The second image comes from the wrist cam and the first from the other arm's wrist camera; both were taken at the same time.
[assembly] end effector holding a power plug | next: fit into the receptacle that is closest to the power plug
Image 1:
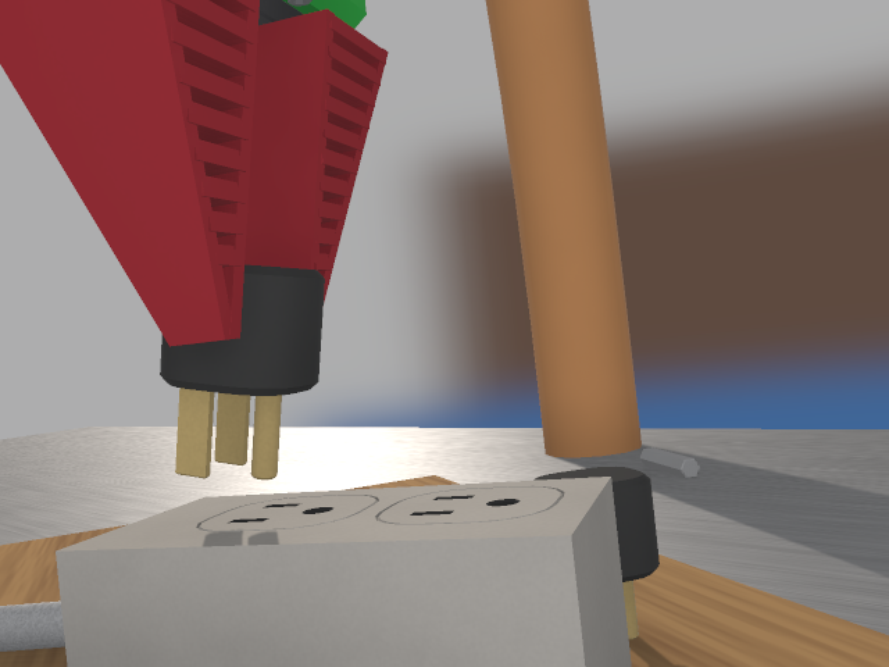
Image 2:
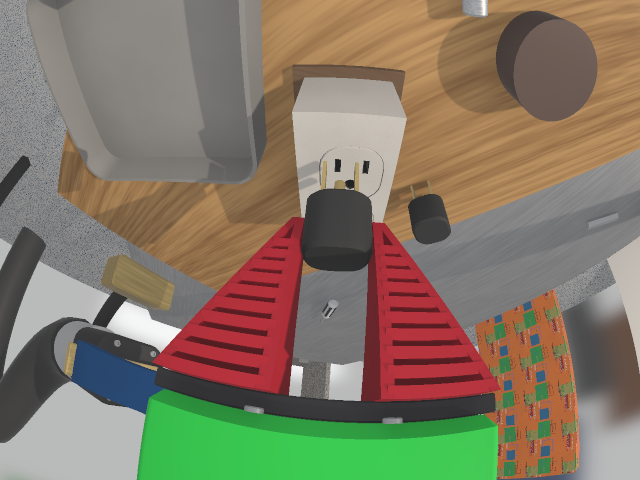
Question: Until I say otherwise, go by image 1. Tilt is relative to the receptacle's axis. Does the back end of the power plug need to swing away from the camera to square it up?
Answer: Yes
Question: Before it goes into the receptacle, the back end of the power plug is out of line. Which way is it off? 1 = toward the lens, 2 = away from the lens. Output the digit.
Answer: 1
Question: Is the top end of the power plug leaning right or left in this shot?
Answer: Right.
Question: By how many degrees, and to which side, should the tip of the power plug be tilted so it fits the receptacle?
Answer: 8.9° to the right
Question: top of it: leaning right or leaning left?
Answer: right
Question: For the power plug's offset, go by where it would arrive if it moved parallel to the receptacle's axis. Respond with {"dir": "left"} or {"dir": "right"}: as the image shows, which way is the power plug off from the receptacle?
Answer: {"dir": "left"}
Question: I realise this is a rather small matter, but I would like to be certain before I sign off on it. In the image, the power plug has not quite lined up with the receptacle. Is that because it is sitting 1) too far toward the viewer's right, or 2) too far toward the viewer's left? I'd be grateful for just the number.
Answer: 2
